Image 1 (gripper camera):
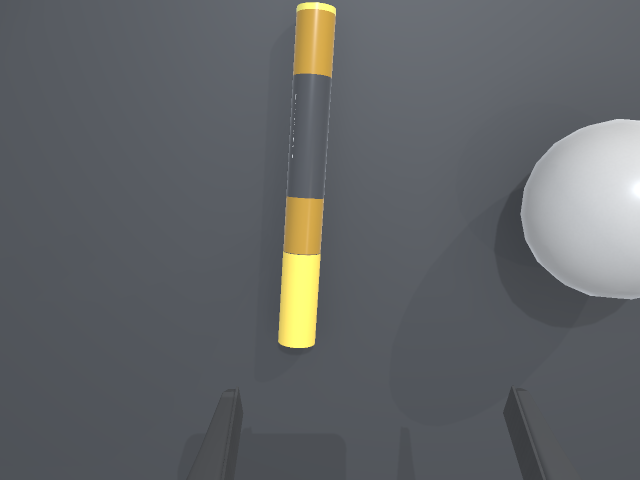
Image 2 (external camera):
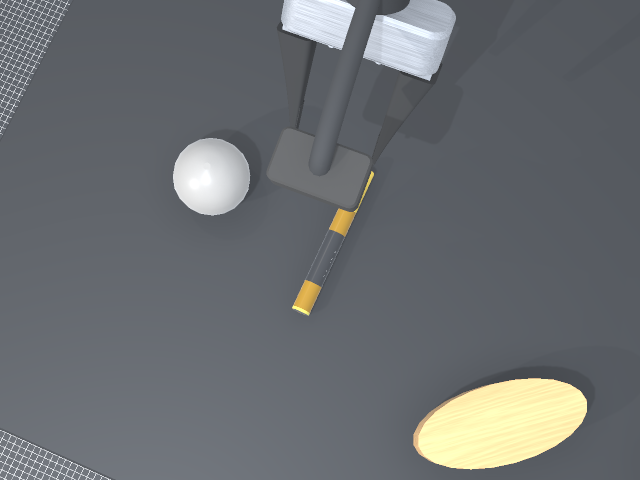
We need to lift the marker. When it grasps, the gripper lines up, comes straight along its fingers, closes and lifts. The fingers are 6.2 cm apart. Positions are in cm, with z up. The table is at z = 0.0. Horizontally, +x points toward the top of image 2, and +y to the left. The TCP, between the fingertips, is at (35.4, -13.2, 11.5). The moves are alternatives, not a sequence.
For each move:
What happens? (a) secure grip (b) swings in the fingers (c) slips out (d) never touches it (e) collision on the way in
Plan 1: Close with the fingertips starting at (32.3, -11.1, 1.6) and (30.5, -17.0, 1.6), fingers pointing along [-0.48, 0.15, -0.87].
c
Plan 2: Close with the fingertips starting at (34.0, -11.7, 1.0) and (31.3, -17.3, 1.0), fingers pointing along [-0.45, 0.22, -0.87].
a
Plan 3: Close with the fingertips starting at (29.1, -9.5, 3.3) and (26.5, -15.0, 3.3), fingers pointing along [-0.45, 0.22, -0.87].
d
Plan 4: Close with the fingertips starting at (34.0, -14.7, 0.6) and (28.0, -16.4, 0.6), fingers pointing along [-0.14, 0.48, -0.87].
e
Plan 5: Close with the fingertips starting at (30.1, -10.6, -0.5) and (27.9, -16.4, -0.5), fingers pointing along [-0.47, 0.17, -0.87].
e
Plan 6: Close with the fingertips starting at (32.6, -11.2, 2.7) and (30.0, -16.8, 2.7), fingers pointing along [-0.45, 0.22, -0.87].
d
